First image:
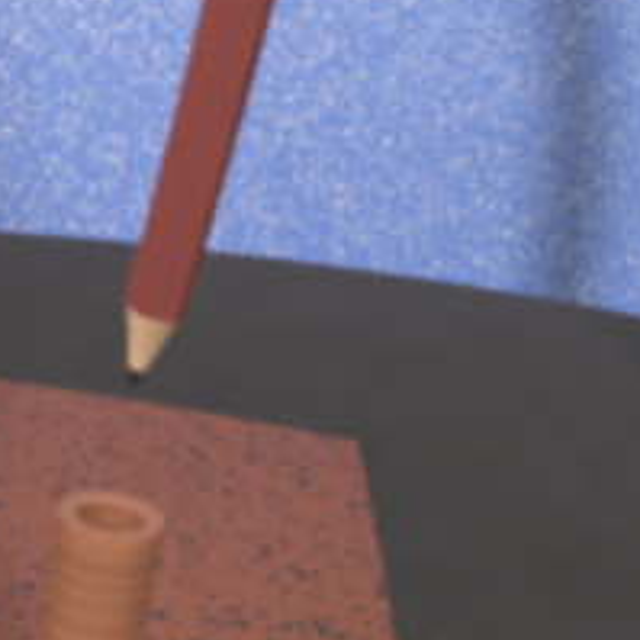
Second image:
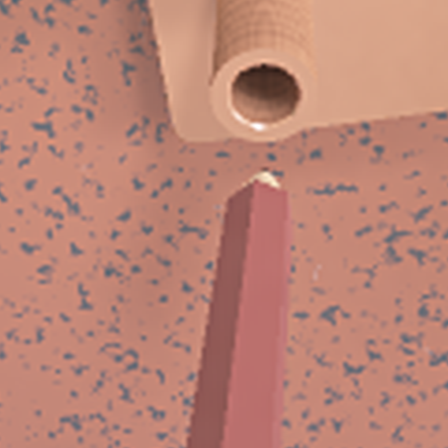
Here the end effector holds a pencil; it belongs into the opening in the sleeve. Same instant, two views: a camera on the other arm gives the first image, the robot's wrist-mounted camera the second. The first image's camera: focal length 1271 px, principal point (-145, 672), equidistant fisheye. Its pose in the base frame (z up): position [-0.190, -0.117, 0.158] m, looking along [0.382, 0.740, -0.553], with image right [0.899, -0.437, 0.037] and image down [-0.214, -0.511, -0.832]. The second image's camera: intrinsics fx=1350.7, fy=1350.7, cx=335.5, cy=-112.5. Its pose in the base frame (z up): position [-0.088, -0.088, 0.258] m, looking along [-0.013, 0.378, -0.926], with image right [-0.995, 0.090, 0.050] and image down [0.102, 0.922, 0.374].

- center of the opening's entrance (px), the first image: (111, 514)
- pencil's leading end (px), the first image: (132, 385)
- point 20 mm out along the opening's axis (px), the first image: (128, 394)
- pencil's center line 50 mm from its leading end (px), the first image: (222, 64)
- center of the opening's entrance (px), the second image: (264, 96)
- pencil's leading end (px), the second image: (264, 171)
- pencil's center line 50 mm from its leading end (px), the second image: (243, 368)
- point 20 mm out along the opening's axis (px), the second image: (264, 168)
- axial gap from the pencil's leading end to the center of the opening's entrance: 21.7 mm
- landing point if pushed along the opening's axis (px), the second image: (264, 92)
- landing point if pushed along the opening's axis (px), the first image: (113, 516)
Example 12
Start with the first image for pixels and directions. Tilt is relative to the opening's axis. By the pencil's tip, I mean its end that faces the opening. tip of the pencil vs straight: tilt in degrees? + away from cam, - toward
+7°
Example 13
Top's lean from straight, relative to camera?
7° toward the camera.
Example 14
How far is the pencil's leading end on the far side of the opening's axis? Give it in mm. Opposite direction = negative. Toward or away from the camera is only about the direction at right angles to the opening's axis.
-0.5
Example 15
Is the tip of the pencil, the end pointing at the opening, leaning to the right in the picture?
No
